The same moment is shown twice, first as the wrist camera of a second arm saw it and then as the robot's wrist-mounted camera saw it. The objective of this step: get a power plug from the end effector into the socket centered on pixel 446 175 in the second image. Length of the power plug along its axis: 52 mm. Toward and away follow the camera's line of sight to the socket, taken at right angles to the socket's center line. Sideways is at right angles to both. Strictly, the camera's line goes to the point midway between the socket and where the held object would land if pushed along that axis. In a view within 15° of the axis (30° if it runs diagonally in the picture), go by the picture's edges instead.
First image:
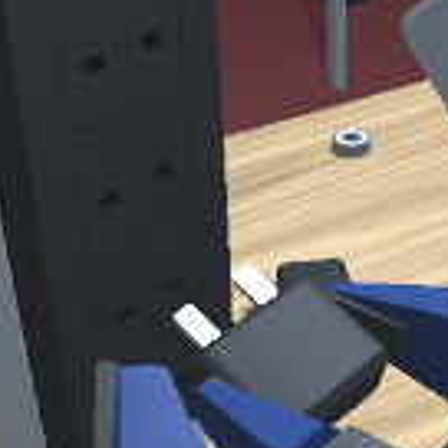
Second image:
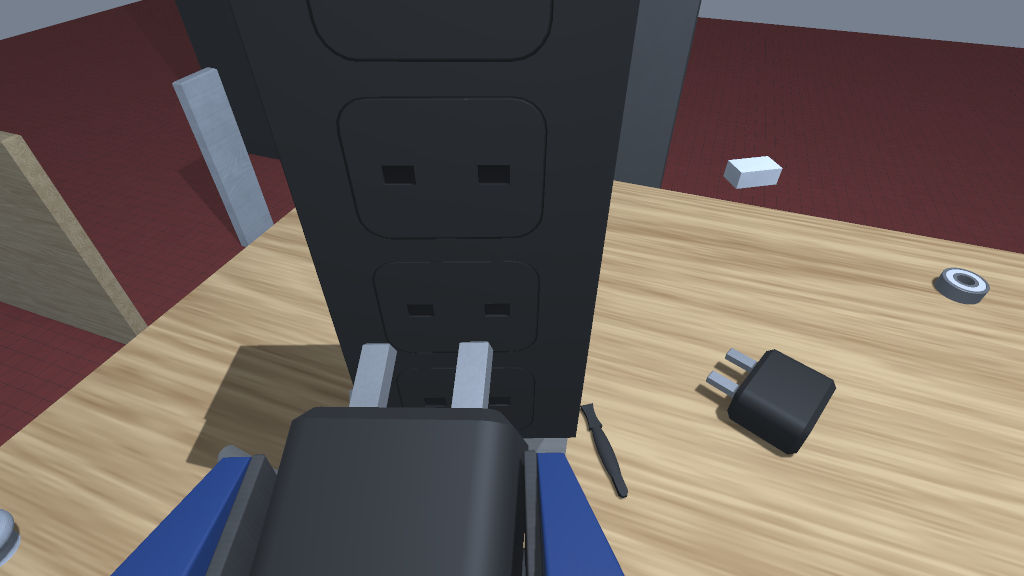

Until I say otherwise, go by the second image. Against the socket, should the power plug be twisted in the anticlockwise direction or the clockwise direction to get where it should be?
clockwise
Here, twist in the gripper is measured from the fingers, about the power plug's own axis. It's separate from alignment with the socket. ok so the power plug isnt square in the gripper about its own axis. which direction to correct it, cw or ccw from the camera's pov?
cw
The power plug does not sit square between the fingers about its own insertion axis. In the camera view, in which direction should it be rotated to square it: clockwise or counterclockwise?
Clockwise
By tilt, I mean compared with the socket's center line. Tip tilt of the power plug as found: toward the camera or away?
As found, the tip is tilted 20° toward the camera.
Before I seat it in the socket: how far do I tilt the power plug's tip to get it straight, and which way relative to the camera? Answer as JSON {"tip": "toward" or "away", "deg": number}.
{"tip": "away", "deg": 20}
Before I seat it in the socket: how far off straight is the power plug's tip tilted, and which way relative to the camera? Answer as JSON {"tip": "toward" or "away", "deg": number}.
{"tip": "toward", "deg": 20}
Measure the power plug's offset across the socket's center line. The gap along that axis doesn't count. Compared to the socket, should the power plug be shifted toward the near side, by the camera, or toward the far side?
Toward the near side, 23 mm.
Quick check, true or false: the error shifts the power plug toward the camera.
False
